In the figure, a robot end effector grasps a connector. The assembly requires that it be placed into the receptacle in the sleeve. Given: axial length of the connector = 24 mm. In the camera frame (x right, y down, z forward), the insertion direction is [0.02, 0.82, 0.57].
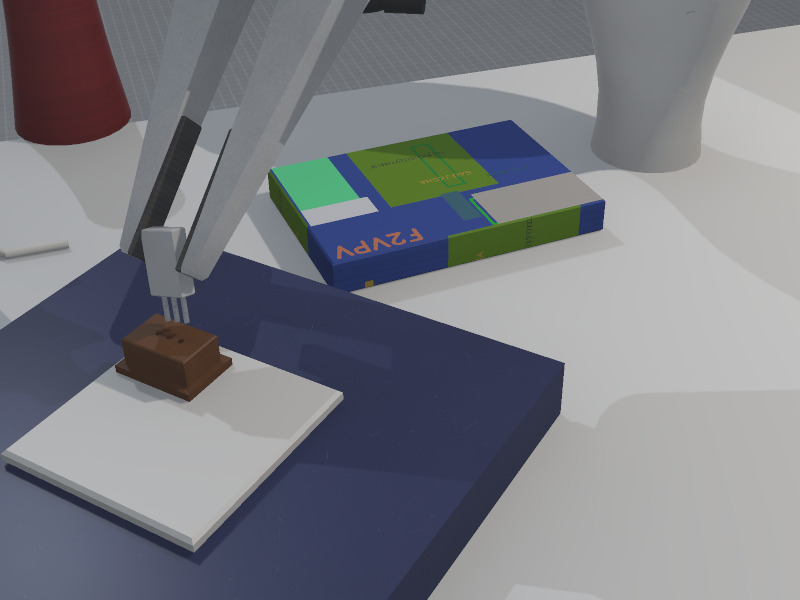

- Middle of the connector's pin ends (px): [177, 321]
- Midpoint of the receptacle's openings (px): [169, 336]
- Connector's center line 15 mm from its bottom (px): [168, 264]
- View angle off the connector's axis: 76.4 degrees
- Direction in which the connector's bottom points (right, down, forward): [0.11, 0.96, 0.24]
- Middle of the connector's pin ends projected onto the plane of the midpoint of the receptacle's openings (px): [178, 329]
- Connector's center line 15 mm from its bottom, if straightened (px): [169, 272]
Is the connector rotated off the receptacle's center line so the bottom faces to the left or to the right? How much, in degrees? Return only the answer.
0.0 degrees
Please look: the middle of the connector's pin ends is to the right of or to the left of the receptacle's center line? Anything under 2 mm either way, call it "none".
Right
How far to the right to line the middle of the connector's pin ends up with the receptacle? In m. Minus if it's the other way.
-0.0027
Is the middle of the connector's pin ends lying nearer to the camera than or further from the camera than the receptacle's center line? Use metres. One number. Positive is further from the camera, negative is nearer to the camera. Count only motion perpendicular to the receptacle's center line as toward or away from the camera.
0.0026
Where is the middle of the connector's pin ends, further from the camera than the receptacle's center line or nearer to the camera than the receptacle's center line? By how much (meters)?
0.0026 m further
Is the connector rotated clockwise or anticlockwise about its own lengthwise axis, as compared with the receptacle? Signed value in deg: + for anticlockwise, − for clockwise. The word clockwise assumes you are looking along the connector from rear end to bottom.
-4.0
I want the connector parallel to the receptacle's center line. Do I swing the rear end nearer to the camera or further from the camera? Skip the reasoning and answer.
Nearer
